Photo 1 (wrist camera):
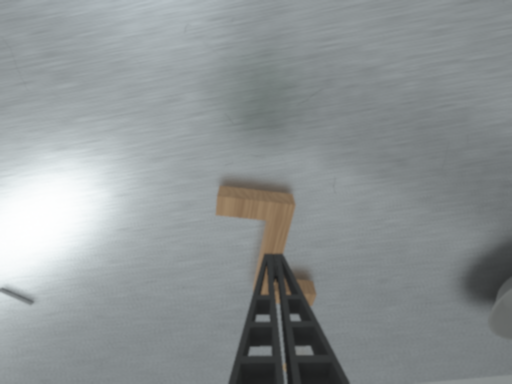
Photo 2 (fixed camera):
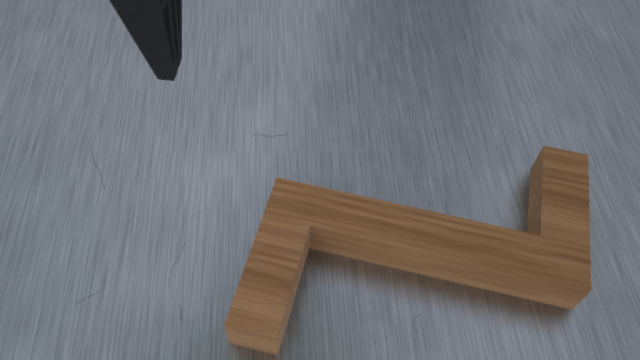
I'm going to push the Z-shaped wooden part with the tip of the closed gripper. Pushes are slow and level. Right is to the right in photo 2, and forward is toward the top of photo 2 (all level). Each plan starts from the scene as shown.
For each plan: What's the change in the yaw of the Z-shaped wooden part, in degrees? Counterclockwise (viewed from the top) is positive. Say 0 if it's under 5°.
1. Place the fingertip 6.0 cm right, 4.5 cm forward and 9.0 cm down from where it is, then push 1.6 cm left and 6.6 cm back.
27
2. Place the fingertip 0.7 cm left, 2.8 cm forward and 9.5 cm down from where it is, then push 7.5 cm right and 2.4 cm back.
0
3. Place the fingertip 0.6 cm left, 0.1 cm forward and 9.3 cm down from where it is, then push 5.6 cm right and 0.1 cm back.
0
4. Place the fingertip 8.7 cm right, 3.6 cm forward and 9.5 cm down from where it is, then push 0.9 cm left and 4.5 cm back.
11
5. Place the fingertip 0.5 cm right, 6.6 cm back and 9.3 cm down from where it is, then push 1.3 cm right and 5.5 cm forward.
-17
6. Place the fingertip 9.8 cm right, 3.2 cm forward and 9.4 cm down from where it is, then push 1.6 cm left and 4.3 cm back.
0
